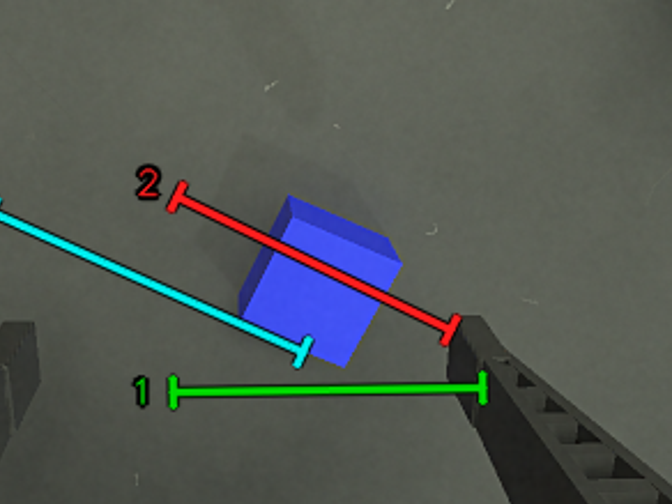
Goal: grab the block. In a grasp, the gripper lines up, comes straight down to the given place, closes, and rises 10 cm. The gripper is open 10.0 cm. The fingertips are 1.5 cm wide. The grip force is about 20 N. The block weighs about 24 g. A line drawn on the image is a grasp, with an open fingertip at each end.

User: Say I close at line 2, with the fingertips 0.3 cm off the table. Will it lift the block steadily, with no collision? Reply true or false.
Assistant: true
